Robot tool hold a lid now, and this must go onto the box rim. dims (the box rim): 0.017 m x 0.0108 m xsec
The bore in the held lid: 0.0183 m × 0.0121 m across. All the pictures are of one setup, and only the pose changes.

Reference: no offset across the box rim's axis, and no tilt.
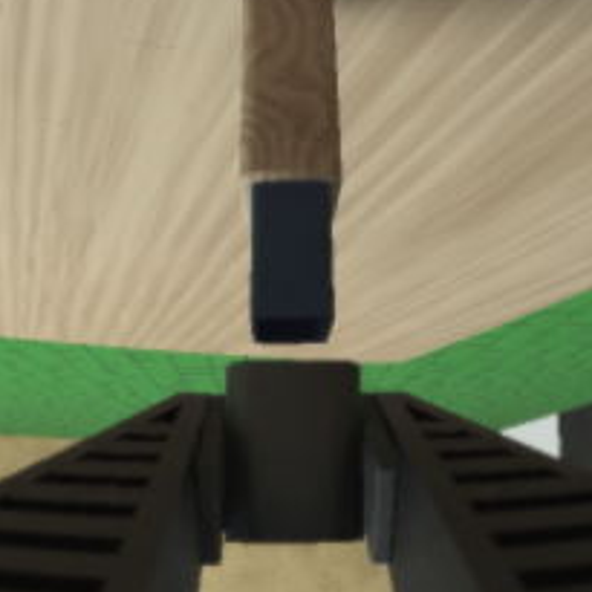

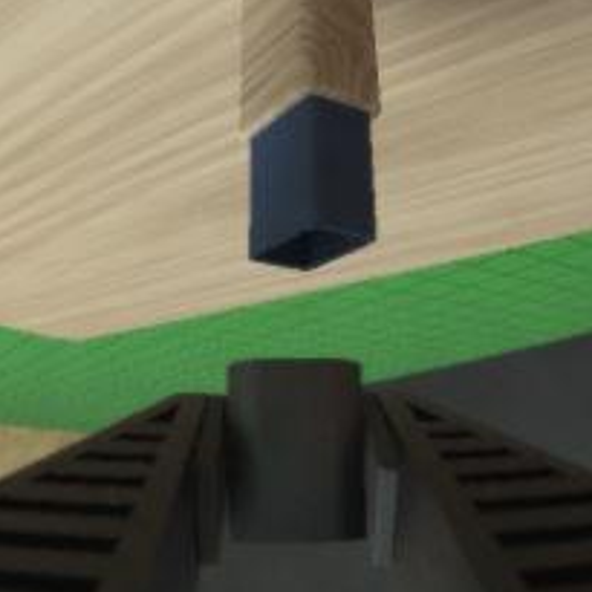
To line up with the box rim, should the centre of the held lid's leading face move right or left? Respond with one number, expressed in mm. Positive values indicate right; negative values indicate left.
+3.0

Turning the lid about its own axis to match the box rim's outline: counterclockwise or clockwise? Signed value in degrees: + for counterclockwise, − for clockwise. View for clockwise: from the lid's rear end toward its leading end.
-29

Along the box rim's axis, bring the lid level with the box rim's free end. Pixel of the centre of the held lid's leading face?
(289, 259)

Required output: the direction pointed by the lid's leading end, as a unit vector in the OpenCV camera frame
[-0.01, -0.95, 0.32]

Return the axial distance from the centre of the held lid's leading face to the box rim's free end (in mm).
16.1 mm

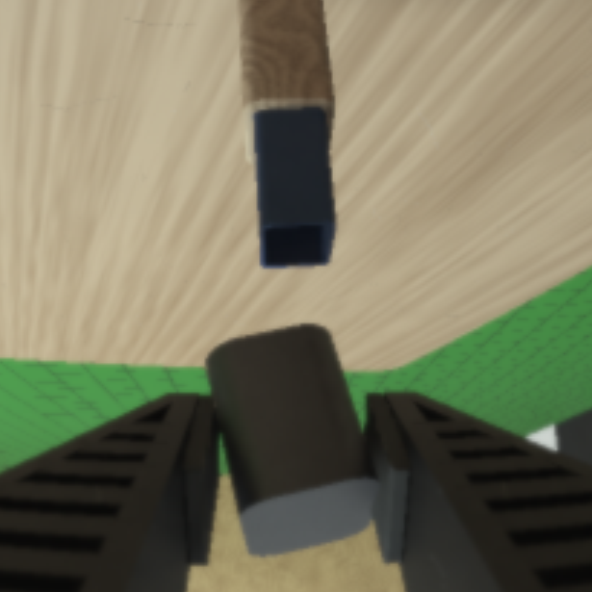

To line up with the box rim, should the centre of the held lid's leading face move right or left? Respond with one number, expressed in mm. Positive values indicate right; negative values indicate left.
+4.8

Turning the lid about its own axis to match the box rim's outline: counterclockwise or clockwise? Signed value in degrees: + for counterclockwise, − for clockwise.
0

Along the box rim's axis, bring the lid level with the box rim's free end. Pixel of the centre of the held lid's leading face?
(263, 248)

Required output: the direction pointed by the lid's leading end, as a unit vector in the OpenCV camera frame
[-0.22, -0.76, 0.62]

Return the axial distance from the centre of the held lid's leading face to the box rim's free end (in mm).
18.8 mm

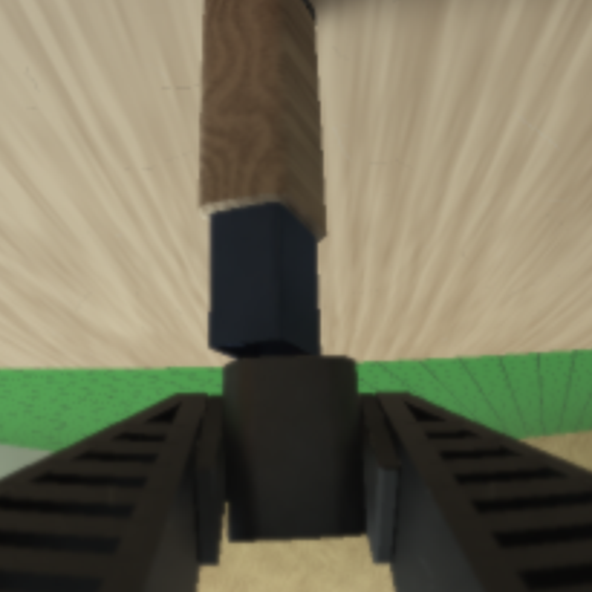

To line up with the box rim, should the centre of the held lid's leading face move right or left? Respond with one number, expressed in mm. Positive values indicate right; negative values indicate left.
-2.7

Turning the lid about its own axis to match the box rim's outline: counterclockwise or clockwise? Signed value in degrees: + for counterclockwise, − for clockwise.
+22

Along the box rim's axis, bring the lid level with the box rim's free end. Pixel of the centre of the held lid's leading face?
(287, 353)

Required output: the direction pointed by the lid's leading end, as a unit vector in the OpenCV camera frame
[-0.04, -0.94, 0.34]

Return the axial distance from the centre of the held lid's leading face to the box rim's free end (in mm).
2.8 mm

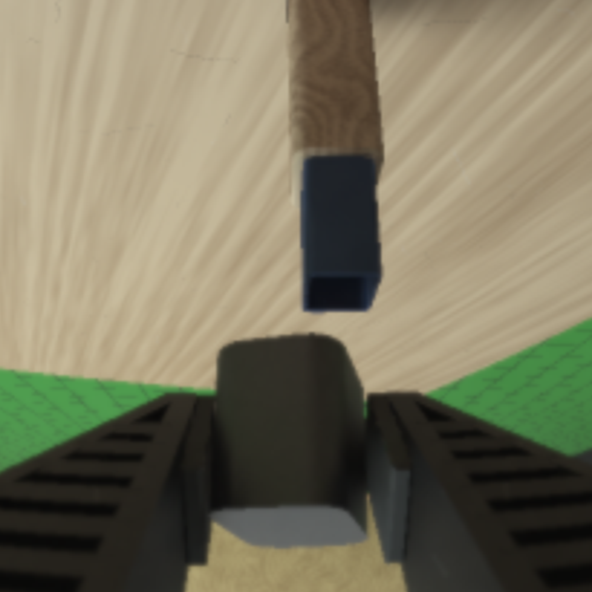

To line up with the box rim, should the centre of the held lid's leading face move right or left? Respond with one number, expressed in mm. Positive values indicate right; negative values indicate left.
+6.8

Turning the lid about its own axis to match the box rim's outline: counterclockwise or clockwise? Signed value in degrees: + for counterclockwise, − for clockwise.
-16

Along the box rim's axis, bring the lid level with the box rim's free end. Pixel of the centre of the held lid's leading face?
(293, 284)

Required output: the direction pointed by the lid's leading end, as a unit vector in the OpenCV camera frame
[0.02, -0.83, 0.55]

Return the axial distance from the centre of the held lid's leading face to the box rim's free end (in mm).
13.0 mm

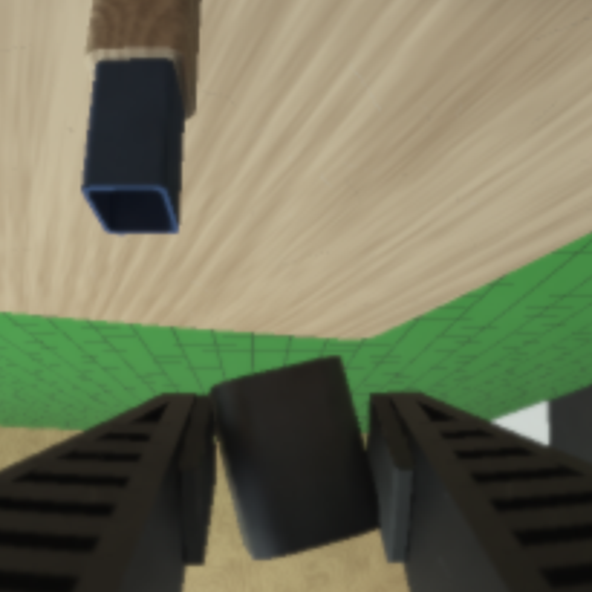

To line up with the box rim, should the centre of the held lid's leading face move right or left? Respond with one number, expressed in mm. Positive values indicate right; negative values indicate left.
-18.5

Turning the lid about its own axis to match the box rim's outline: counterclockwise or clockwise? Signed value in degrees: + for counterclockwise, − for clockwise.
+6

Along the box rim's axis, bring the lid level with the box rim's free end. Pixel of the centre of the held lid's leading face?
(269, 233)

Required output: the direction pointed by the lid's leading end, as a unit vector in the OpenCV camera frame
[-0.24, -0.94, 0.23]

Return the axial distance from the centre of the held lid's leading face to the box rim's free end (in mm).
20.3 mm

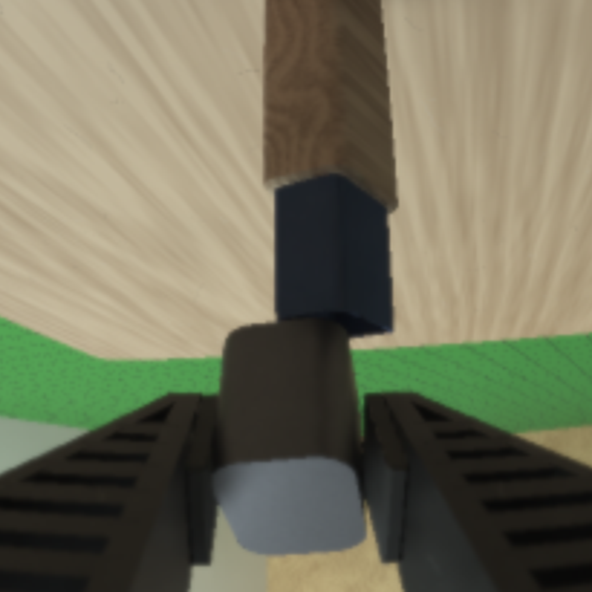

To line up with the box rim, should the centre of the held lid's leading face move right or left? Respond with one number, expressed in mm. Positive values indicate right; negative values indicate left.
+6.0

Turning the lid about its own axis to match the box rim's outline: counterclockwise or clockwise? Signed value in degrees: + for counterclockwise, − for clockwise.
+21

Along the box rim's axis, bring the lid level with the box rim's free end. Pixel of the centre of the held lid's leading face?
(294, 333)

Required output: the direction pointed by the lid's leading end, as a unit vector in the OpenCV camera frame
[0.03, -0.65, 0.76]

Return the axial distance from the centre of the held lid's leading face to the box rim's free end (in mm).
6.2 mm

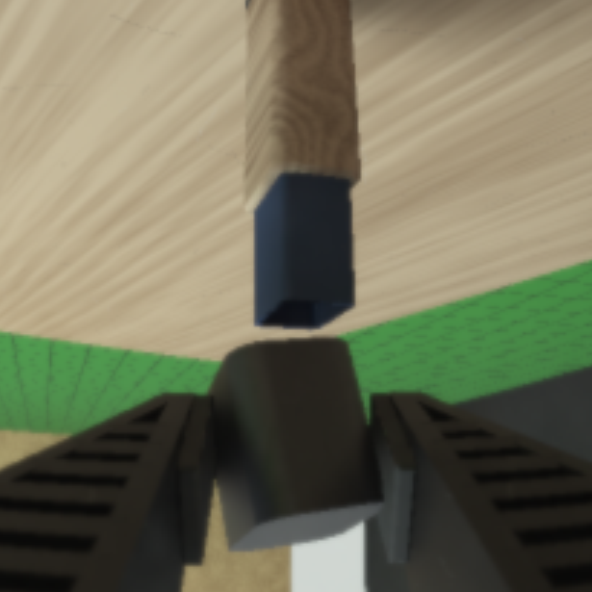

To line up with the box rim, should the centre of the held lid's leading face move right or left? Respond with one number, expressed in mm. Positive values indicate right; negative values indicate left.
+4.2

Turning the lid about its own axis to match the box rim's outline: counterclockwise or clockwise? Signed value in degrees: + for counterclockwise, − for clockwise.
0

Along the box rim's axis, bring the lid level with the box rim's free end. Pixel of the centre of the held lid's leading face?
(272, 309)

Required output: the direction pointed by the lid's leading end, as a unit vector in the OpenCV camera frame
[-0.19, -0.85, 0.49]

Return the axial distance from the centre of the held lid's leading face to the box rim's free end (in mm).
9.1 mm
